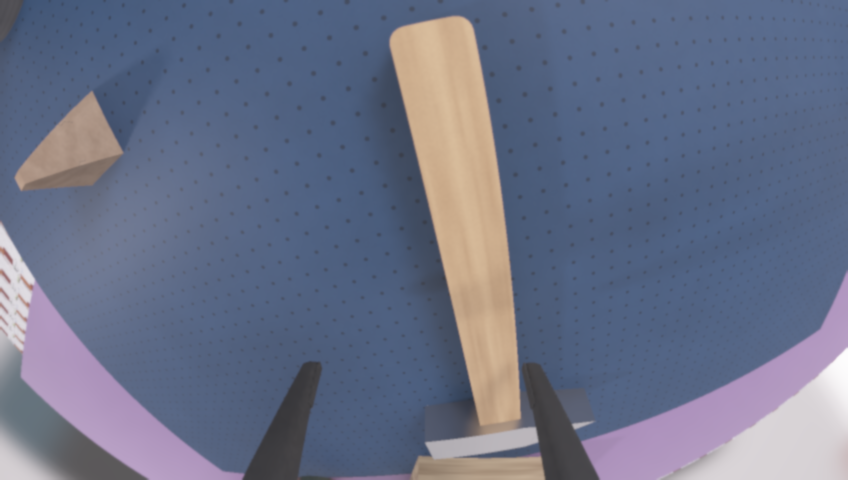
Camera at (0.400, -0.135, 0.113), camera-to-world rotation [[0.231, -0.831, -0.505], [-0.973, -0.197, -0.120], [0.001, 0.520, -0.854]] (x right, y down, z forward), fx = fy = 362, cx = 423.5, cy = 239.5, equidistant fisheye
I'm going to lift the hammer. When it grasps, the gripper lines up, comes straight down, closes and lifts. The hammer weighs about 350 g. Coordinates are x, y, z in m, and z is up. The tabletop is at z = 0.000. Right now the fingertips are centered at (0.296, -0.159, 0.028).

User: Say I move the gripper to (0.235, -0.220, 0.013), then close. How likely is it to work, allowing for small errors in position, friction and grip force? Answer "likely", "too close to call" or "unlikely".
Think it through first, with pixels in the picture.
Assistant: Open fingertips: (435, 428) and (567, 419)
Their height above the table: 0.013 m
Way in: a finger hits the hammer at (434, 446).
Answer: unlikely
